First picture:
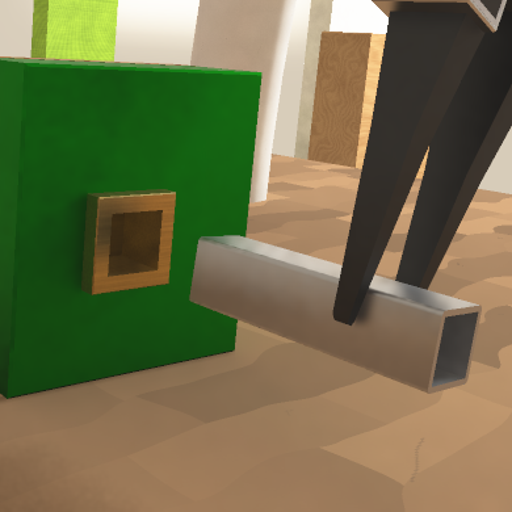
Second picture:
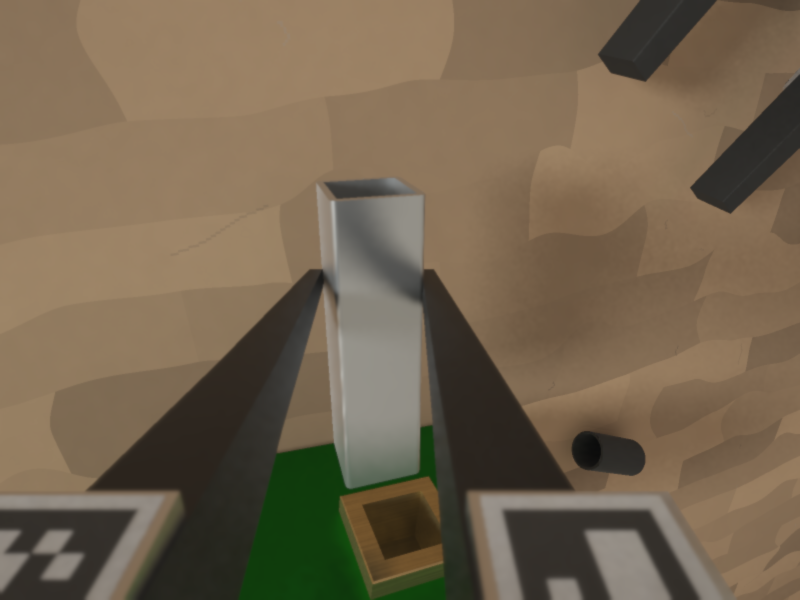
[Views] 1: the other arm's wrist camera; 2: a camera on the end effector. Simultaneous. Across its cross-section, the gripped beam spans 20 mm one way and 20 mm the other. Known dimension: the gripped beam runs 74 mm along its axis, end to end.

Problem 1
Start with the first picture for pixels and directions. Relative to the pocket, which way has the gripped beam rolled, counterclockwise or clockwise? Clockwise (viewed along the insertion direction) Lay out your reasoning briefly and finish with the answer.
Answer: Across its tip, its midline runs from x=210, y=300 to x=221, y=236
Matched to the pocket, that would run from x=212, y=299 to x=219, y=236
So it's rolled about 5° clockwise
=> clockwise

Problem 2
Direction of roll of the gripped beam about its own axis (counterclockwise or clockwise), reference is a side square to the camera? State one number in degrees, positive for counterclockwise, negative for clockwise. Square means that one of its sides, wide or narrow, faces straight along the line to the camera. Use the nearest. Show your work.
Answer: Across its tip, its midline runs from x=210, y=300 to x=221, y=236
Square to the camera, that would run from x=205, y=299 to x=226, y=236
So it's rolled about 14° counterclockwise
=> 14

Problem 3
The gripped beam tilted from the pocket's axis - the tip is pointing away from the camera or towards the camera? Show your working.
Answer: Tip at x=216, y=268
50 mm back along its center line: x=363, y=317
If it were straight, that would be at x=351, y=319
The difference has a component of 11.4 px away from the camera
At about 2.35 px/mm, that's 11.4 / 2.35 = 4.9 mm
Its back end leans asin(4.9 / 50) = 6° that way, so its tip points towards the camera
=> towards

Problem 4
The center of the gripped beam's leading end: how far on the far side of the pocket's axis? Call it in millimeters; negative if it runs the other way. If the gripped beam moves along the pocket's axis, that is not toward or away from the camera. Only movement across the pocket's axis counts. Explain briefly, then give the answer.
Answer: The first picture: tip at x=216, y=268, pocket at x=135, y=242
The second picture: tip at x=375, y=454, pocket at x=404, y=522
Let g be the gap along the axis, d the offset away from the first picture's camera, and s the offset downward in the first picture
s ≈ -1.5 mm
In the first picture it looks 25.4 mm out along the axis: 0.65 g + 0.76 d = 25.4
In the second picture it looks -10.6 mm across the axis (right is positive): -0.99 d - 0.14 s = -10.6
Solving: g = 26.3 mm, d = 10.9 mm
=> 10.9

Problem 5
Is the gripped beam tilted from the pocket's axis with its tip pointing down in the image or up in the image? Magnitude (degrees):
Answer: down, 2°

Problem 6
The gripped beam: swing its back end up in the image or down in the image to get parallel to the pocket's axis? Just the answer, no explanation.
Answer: down

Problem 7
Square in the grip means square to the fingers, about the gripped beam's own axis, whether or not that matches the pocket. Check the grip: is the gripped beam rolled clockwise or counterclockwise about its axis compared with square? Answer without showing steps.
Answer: counterclockwise
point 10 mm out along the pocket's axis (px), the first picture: x=155, y=250
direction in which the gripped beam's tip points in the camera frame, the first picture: [-0.63, -0.18, 0.76]
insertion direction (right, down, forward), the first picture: [-0.55, -0.18, 0.82]
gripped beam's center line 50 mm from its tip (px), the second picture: x=370, y=290
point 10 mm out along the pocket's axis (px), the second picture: x=407, y=497
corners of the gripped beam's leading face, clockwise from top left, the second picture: x=333, y=438, x=398, y=425, x=420, y=472, x=346, y=489
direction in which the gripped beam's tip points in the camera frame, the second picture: [0.00, 0.91, 0.41]
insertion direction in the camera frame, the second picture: [-0.10, 0.92, 0.38]
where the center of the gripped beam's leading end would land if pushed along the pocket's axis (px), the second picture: x=368, y=524
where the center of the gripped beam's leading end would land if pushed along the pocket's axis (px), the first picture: x=161, y=247
